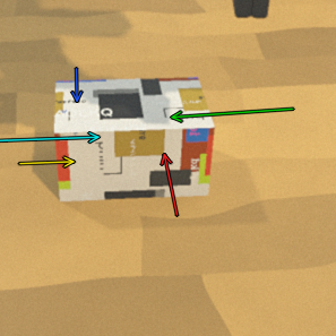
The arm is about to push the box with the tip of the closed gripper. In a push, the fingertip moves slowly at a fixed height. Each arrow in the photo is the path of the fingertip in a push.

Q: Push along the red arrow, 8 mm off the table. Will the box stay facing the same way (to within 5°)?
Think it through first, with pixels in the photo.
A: The push goes from [177, 215] to [164, 154].
In the photo, it goes mostly up.
The center of mass is at [130, 137]. Projected to the push's height, it's at [130, 155].
The push's line passes right of the center of mass.
Pushing up, right of the center of mass, turns it counterclockwise.
Answer: No
